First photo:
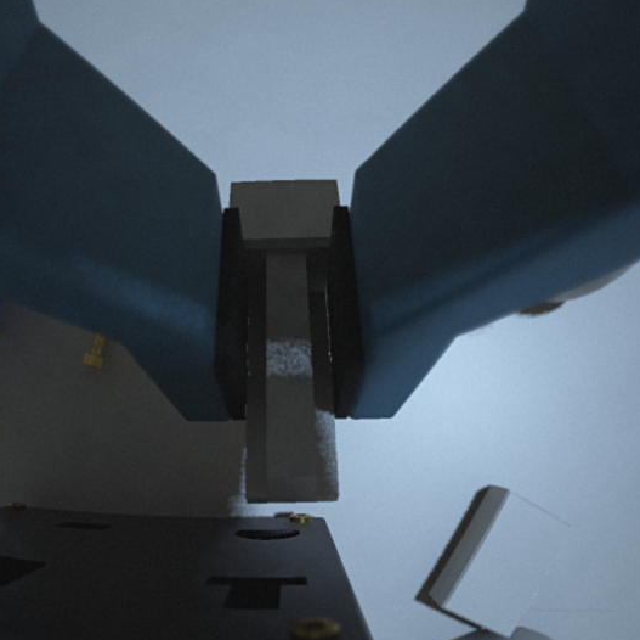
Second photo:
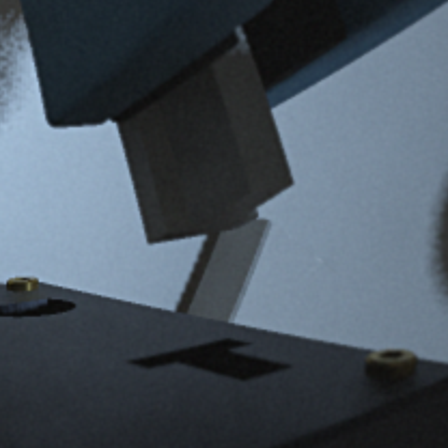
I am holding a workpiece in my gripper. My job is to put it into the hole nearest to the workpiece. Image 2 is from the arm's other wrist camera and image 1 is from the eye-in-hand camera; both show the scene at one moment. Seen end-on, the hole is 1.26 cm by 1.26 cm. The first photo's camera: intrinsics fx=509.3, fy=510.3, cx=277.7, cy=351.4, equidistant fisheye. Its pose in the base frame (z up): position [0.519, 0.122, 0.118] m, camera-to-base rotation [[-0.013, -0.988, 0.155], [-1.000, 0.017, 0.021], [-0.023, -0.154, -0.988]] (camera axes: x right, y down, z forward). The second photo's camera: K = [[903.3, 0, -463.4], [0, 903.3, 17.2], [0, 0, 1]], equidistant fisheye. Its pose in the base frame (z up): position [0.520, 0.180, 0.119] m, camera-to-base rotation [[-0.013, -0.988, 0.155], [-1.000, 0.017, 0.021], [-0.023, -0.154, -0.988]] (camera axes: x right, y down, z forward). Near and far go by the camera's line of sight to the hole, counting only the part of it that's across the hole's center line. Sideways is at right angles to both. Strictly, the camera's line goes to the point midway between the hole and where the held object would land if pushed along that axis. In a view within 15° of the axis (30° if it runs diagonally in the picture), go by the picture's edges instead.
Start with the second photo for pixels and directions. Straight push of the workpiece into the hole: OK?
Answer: No. Swing the workpiece's back end 15° right and 16° towards the camera, pivoting on its tip. Shift the workpiece 0.6 mm left and 6.1 mm towards the camera. Then guide it straight in.
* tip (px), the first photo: (292, 491)
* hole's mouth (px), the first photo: (254, 591)
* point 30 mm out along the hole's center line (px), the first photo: (251, 338)
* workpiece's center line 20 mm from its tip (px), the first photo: (288, 351)
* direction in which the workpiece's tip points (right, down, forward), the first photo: [0.01, 0.86, -0.52]
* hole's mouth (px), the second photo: (221, 361)
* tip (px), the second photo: (232, 213)
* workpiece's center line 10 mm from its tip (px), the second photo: (202, 111)
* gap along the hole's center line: 11.7 mm
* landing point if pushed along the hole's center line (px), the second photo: (229, 344)
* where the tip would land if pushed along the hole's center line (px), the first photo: (293, 581)
